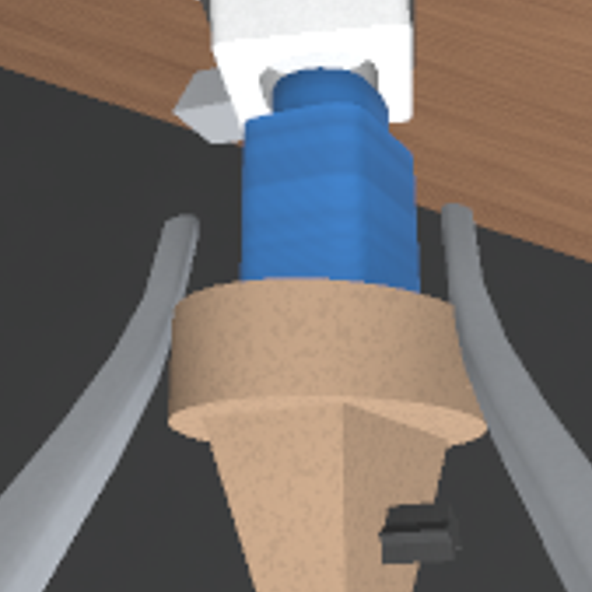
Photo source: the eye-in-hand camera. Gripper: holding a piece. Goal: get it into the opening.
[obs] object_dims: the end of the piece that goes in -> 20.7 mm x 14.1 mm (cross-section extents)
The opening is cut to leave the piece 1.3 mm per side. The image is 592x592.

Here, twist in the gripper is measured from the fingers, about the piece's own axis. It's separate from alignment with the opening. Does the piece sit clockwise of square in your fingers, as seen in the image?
No
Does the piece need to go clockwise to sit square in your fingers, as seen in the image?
Yes
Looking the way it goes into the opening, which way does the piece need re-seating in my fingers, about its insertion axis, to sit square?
Clockwise
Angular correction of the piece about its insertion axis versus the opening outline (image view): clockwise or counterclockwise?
clockwise
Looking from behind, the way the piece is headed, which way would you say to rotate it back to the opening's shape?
Clockwise.
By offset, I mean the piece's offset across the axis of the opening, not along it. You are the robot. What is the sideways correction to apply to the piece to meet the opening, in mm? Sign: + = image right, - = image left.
-1 mm
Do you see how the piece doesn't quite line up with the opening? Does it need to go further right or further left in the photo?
It needs to go further left.
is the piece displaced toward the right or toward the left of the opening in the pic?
toward the right
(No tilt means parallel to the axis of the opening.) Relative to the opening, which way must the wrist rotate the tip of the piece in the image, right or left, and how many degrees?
Left, 3.8 degrees
